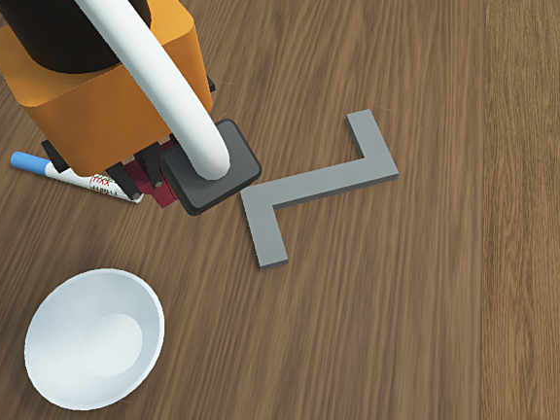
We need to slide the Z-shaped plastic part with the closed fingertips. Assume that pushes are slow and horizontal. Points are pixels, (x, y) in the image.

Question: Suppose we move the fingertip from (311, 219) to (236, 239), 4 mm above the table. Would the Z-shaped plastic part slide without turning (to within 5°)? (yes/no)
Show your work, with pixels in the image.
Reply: In the image, it goes mostly left.
The center of mass is at (319, 183).
The push's line passes below the center of mass.
Pushing left, below the center of mass, turns it clockwise.
Answer: no
